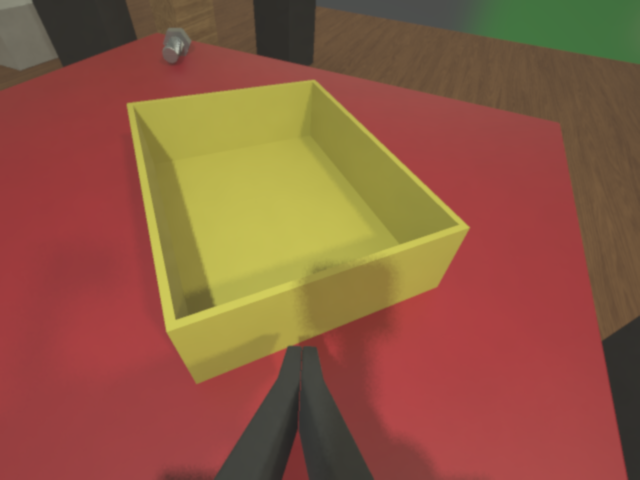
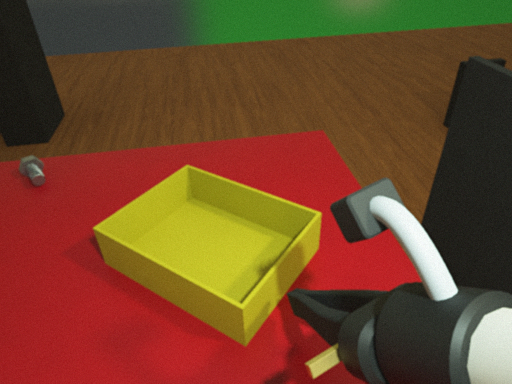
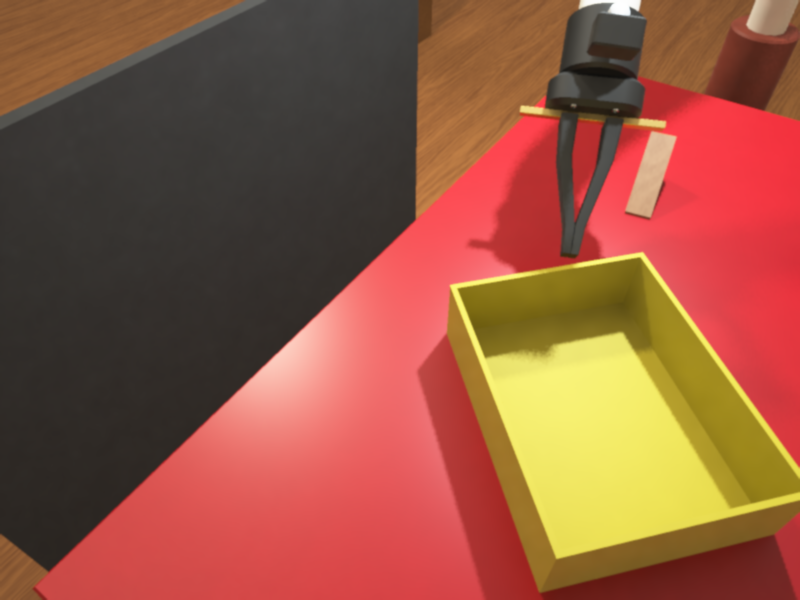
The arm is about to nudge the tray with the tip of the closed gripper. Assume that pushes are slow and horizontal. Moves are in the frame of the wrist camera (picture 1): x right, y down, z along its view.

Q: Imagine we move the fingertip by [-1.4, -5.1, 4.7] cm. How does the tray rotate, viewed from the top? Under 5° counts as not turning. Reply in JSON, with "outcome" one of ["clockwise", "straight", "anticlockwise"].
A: {"outcome": "straight"}

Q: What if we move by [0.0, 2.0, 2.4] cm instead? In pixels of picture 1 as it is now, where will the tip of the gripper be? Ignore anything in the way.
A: [302, 392]

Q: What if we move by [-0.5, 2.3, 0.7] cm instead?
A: [290, 413]
